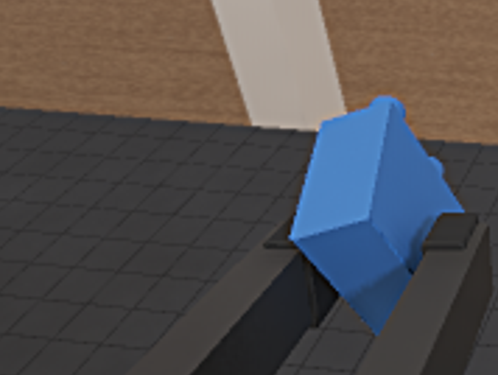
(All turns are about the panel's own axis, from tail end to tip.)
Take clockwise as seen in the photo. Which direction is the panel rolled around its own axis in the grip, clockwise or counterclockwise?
Counterclockwise
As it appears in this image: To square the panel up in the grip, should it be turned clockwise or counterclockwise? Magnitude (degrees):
17° clockwise
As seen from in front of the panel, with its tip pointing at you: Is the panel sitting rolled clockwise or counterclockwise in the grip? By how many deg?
17° clockwise
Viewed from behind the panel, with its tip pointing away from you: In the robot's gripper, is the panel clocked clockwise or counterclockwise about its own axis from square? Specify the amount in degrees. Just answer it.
17° counterclockwise
